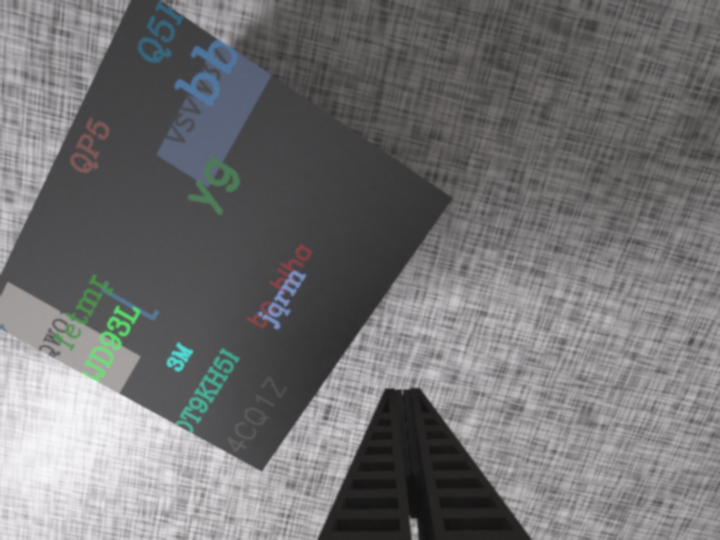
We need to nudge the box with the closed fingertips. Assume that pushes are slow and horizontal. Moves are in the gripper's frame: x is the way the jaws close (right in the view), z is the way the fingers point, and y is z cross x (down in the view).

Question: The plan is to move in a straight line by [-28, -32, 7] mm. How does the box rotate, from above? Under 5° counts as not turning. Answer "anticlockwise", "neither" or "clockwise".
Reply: neither

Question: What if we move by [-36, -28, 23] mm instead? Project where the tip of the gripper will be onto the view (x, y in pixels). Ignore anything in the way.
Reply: [279, 287]

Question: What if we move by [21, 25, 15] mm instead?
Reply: [459, 432]

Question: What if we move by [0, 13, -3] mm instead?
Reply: [401, 448]

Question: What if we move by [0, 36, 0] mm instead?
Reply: [399, 494]

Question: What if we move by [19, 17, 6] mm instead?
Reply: [460, 435]

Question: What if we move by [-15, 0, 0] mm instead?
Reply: [348, 410]

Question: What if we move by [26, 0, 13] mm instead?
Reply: [484, 378]

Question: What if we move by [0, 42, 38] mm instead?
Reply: [392, 419]
